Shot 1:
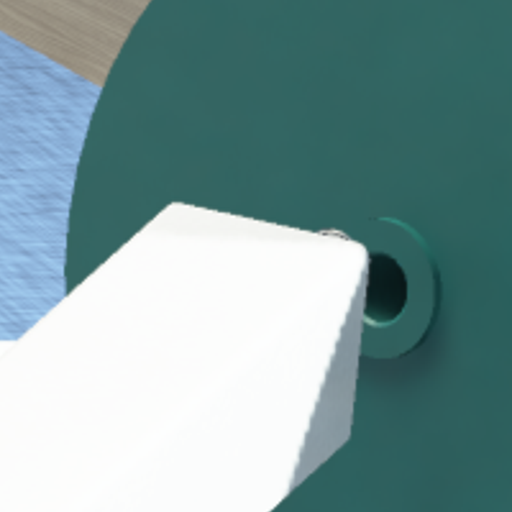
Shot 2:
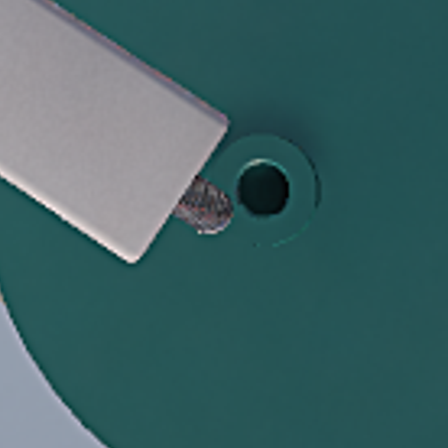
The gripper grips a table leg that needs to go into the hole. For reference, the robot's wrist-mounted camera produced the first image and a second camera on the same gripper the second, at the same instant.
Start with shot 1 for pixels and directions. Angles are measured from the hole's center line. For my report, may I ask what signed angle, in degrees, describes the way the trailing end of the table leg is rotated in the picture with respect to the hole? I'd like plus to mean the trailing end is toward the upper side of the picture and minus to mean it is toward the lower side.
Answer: -16°
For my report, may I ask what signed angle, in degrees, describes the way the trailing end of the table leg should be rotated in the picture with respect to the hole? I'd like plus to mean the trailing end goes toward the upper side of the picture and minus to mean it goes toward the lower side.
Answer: +16°
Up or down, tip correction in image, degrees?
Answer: Down 16°
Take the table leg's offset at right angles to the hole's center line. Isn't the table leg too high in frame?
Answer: Yes
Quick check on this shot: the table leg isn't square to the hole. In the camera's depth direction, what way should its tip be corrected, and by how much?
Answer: Toward the camera, 14°
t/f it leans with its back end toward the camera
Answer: true
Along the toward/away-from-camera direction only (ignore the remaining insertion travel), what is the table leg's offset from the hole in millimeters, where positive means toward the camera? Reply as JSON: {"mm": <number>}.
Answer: {"mm": 2}
